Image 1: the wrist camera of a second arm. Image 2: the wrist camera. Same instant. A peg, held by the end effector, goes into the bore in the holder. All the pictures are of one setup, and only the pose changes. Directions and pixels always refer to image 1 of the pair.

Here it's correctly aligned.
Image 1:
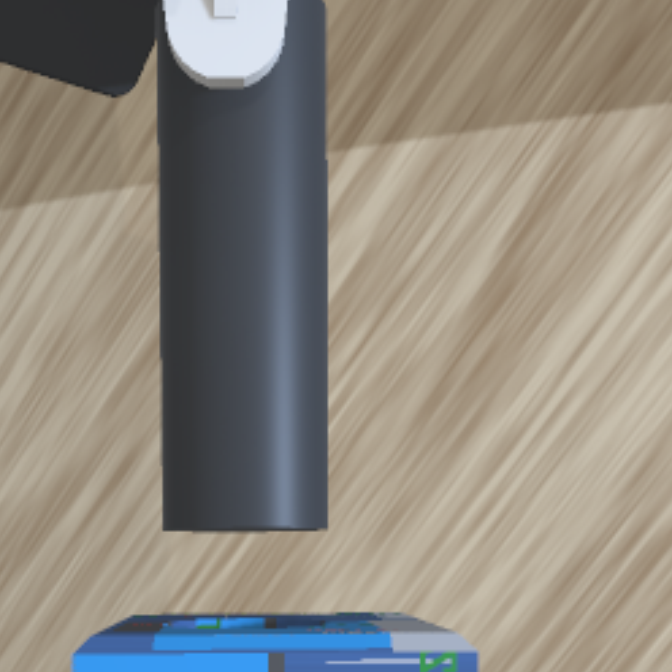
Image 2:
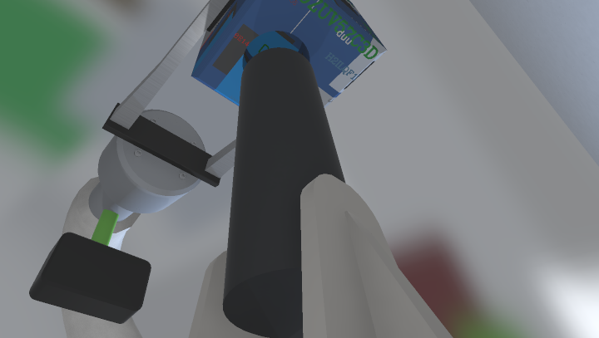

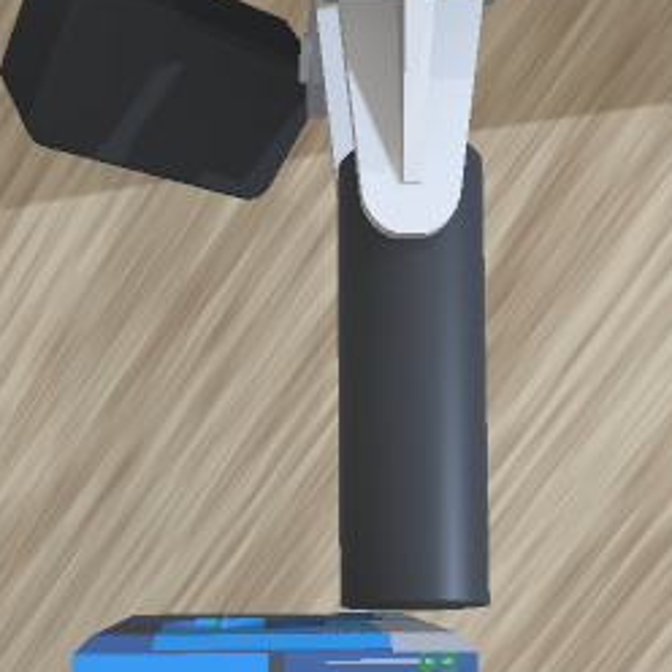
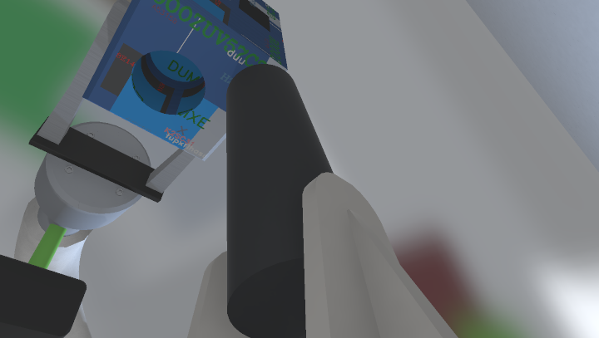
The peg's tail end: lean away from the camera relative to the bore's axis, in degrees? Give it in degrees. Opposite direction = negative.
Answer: 7

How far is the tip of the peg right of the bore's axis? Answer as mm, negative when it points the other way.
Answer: 28

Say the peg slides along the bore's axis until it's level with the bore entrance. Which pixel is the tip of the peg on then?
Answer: (414, 615)

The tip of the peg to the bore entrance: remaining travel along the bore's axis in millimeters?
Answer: 2 mm

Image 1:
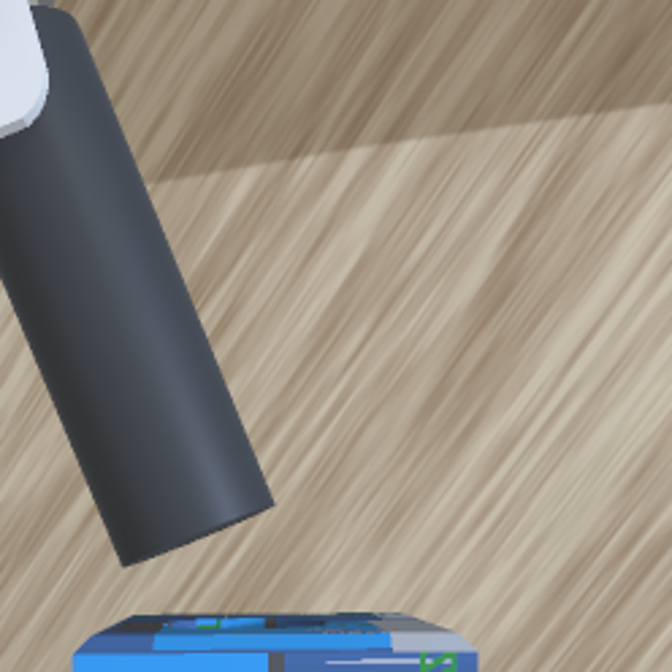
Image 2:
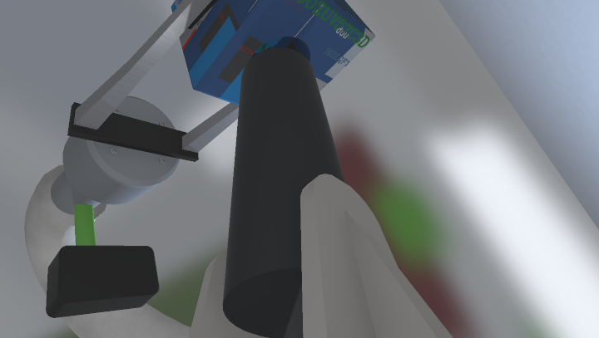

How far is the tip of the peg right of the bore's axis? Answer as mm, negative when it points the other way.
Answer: -7

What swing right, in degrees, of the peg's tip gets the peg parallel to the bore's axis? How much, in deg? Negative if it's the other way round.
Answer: -22

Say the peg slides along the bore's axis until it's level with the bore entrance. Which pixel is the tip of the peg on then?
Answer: (200, 623)

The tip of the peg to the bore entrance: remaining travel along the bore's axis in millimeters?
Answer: 14 mm

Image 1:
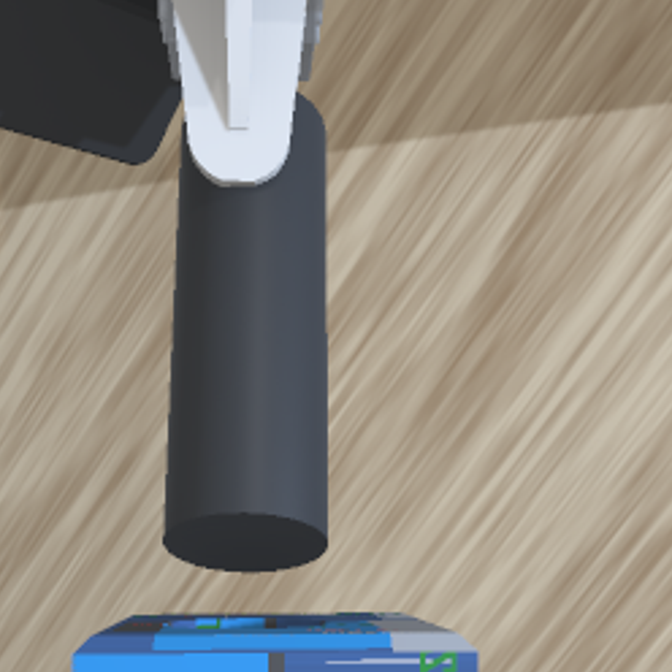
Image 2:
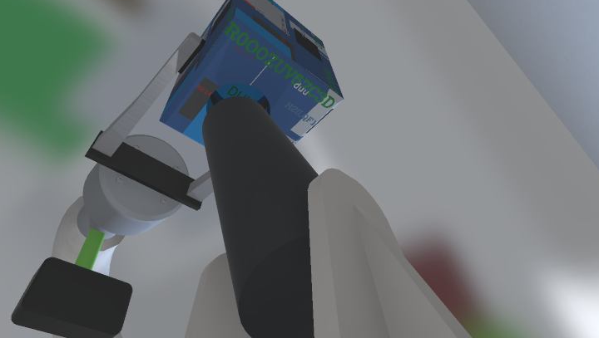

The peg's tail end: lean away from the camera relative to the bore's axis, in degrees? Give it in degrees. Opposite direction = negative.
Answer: 20

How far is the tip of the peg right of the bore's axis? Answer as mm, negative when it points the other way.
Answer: 0

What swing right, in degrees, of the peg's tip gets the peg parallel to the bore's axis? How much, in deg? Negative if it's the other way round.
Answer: 1

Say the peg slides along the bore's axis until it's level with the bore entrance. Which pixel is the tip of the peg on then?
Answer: (246, 623)

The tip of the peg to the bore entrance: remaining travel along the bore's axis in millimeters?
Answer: 13 mm

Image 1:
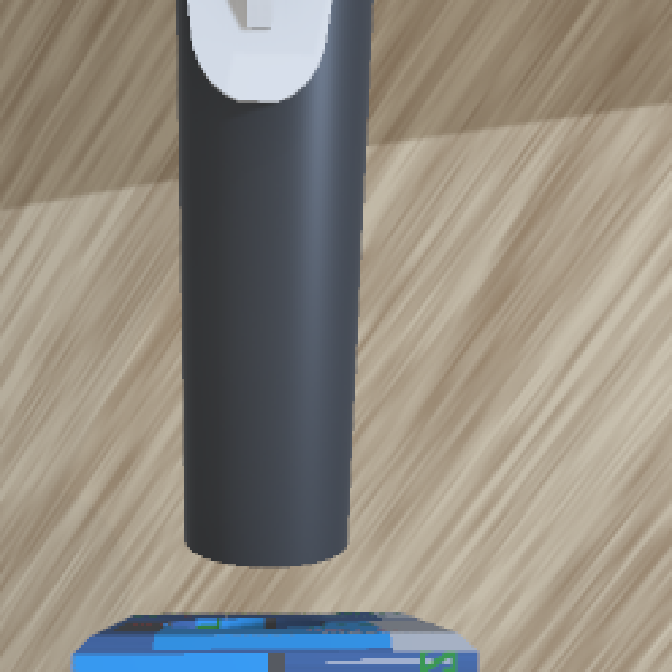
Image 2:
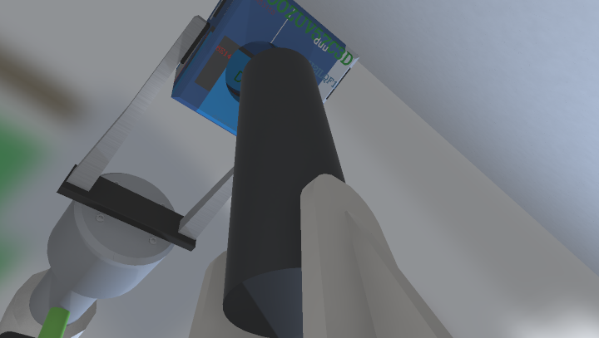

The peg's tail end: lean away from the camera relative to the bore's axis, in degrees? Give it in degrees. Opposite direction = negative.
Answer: -19

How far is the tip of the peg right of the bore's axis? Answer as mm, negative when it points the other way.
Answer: 3

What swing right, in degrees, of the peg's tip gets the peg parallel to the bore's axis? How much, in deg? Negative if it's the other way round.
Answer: 1

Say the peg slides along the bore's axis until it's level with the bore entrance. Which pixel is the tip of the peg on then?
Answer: (266, 622)

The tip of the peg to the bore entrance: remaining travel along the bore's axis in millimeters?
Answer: 13 mm
